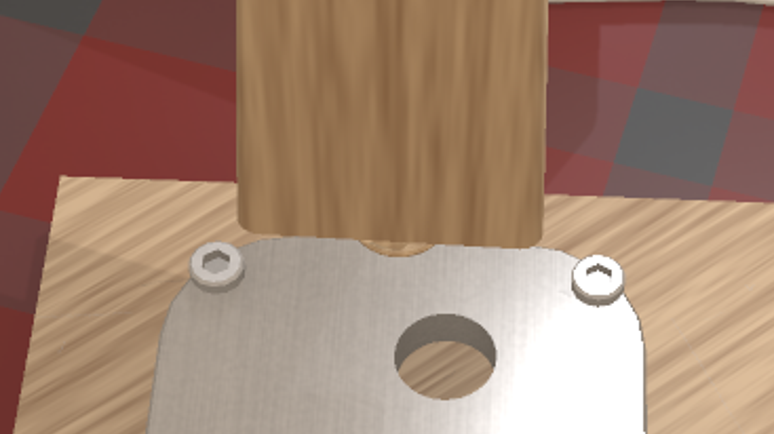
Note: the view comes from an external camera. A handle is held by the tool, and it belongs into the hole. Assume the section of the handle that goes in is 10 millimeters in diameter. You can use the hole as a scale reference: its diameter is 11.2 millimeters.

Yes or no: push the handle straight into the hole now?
No. Tilt the handle's upper end 2 degrees left, pivoting on its bottom. Shift the handle 4 mm right and 1 mm closer to the camera. Then slide it straight in.
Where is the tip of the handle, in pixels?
(398, 219)
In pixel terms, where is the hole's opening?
(445, 356)
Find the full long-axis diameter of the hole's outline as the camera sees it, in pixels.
102
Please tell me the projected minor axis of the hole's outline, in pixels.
86
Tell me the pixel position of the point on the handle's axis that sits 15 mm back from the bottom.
(398, 121)
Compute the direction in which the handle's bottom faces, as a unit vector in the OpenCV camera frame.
[-0.11, 0.53, 0.84]
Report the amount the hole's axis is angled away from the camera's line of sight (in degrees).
32
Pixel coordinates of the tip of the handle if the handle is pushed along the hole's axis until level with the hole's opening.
(407, 353)
